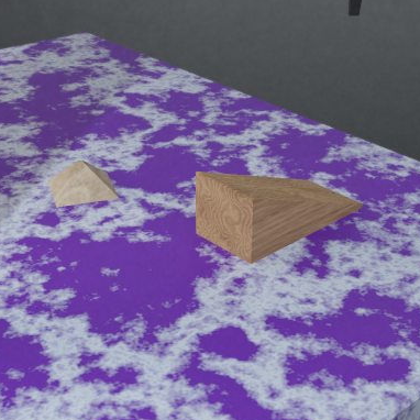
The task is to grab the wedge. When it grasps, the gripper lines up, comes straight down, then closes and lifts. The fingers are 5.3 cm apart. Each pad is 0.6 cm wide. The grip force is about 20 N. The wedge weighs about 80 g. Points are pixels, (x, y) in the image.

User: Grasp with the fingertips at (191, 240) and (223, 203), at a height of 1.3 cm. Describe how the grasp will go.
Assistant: A finger hits the wedge on the way in.
